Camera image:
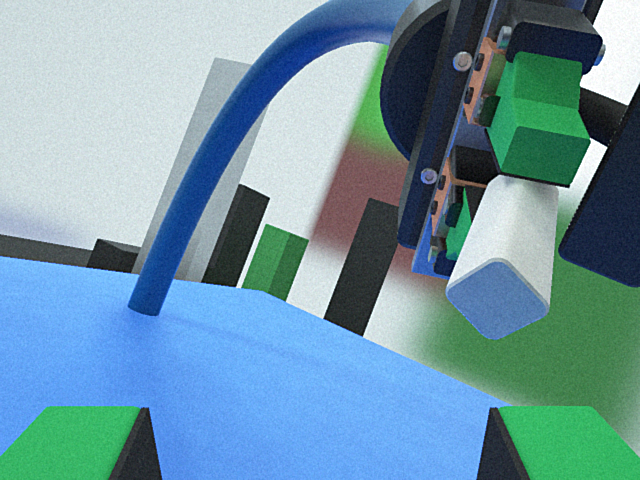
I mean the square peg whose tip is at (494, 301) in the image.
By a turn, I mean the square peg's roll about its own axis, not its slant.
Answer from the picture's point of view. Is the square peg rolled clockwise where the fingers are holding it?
yes

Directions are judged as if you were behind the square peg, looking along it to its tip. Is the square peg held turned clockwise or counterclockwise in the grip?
counterclockwise

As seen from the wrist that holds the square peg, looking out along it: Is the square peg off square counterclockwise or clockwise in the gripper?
counterclockwise
